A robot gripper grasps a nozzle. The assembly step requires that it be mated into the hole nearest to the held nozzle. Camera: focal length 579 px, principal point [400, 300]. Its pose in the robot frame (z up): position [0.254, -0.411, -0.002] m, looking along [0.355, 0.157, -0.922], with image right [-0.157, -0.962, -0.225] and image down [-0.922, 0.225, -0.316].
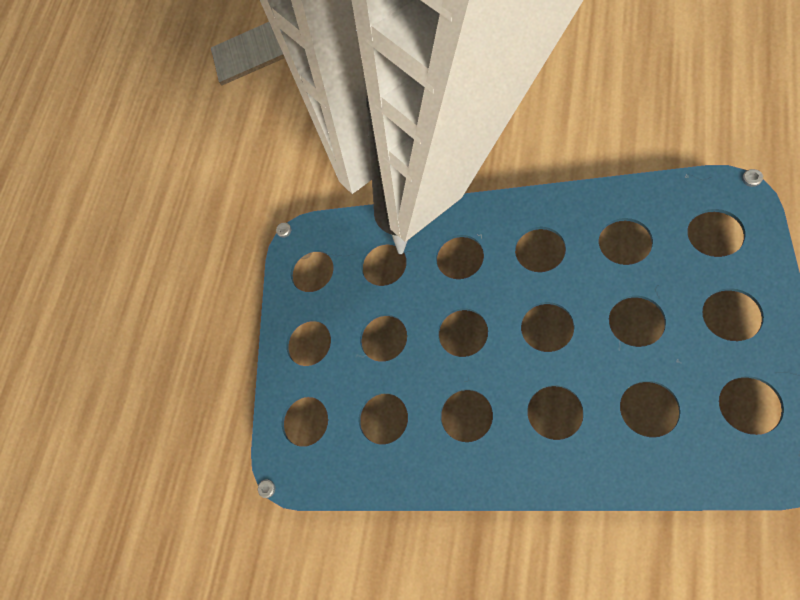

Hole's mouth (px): [383, 263]
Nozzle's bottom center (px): [400, 251]
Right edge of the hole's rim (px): [406, 261]
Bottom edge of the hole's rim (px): [383, 285]
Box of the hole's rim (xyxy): [361, 242, 406, 285]
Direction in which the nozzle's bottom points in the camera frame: [0.00, 0.45, 0.89]
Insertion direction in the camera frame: [0.22, 0.32, 0.92]
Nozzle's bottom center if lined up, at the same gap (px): [377, 254]
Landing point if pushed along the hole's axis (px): [406, 261]

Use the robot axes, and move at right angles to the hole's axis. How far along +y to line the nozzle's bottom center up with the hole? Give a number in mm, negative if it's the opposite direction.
6.5

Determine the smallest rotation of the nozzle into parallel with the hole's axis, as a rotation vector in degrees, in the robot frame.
[-14, -6, 0]

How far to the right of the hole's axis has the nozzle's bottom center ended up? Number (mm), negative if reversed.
6.5

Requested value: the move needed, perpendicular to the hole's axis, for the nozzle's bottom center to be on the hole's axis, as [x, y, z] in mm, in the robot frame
[0.9, 6.5, 0.0]

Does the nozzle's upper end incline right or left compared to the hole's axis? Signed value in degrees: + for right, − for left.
12.9

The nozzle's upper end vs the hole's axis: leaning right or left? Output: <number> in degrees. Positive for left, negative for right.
-12.9

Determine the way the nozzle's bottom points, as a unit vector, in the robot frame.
[-0.10, 0.24, -0.97]
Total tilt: 15.2 deg
